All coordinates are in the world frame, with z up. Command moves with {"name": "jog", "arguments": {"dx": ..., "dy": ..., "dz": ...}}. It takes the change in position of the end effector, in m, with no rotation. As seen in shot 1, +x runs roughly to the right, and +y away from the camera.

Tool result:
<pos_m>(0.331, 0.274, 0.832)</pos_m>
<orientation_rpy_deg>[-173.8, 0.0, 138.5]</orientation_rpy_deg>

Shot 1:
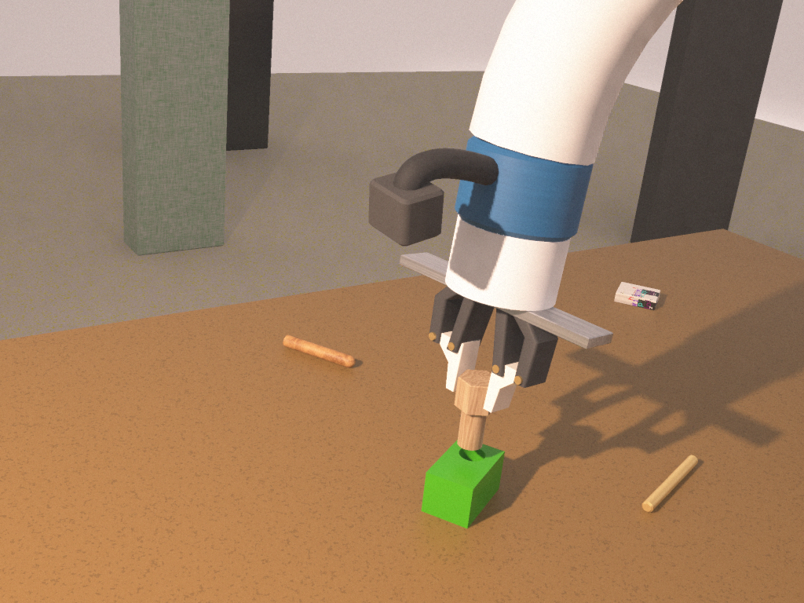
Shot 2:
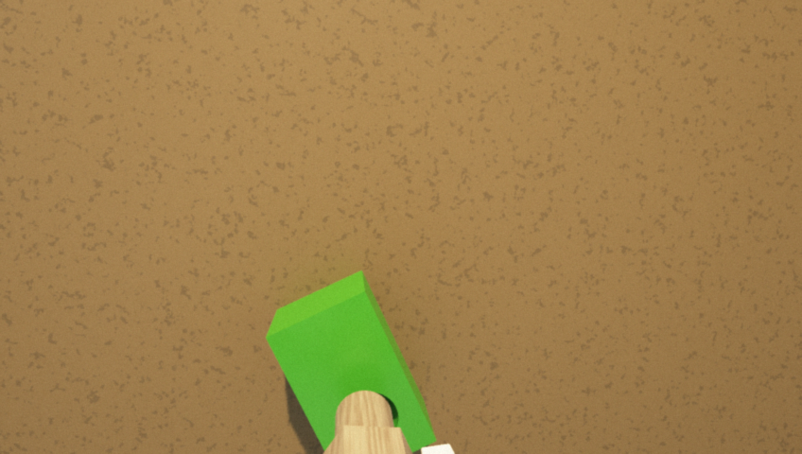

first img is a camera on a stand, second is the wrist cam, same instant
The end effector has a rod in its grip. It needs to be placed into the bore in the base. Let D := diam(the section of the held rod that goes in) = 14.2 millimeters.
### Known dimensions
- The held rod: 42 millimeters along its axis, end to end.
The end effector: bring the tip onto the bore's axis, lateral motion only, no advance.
{"name": "jog", "arguments": {"dx": 0.003, "dy": 0.005, "dz": 0.000}}
